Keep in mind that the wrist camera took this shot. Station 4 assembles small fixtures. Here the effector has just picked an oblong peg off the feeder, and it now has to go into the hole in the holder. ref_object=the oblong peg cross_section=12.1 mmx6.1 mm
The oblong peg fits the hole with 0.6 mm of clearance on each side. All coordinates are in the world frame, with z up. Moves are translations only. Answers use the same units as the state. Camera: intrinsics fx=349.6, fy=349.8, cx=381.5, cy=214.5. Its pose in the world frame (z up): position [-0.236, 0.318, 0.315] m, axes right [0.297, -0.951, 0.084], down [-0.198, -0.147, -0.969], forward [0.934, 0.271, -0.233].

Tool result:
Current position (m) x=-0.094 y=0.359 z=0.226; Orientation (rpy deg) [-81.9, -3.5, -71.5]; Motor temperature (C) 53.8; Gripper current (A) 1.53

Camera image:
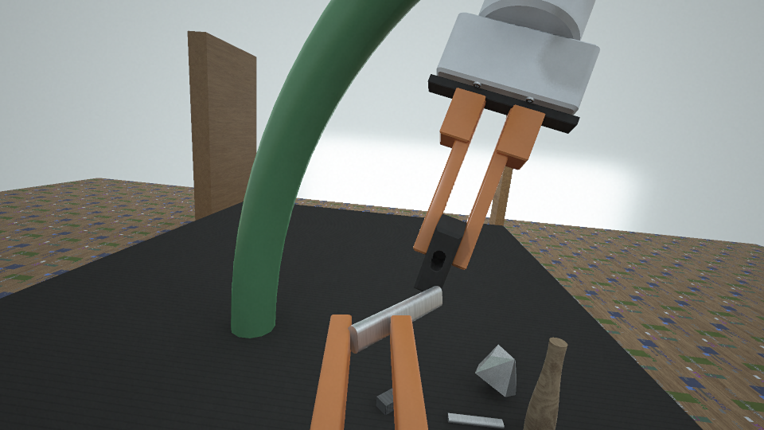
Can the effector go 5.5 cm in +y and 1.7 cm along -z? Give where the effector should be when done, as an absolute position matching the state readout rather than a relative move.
x=-0.094 y=0.414 z=0.209
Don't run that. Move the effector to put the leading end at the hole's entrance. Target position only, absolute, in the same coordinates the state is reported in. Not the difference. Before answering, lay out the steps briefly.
Now at x=-0.094 y=0.359 z=0.226
Move by x=0.010 y=0.004 z=0.017
x: -0.094 + 0.010 = -0.084
y: 0.359 + 0.004 = 0.363
z: 0.226 + 0.017 = 0.243
So: x=-0.084 y=0.363 z=0.243
